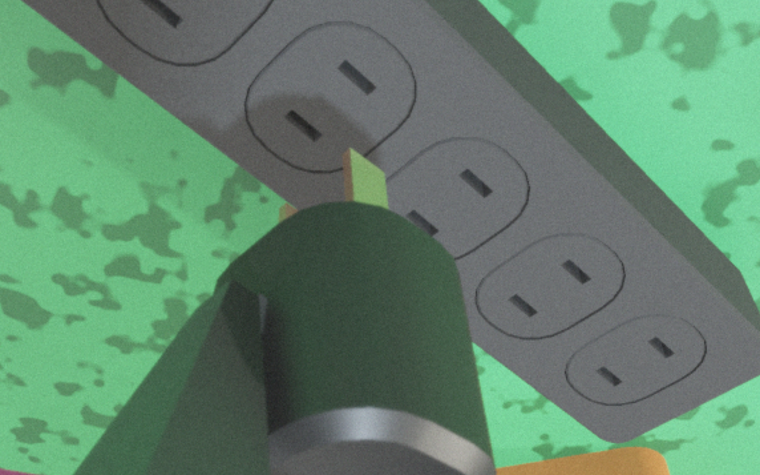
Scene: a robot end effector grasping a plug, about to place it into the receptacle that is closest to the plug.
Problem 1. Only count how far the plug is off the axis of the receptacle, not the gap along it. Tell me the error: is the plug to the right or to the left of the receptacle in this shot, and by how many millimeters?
To the right, 1.4 millimeters

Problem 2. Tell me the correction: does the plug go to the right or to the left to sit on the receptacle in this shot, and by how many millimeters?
To the left, 1.4 millimeters

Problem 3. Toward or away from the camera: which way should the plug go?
Away from the camera

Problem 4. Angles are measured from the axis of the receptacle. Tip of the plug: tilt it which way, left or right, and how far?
5° to the right

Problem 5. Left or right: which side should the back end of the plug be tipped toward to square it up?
Left

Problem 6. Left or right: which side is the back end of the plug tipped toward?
Right

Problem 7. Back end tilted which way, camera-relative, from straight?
Away from the camera.

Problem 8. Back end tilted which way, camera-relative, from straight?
Away from the camera.

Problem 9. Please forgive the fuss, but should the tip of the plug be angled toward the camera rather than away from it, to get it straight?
No
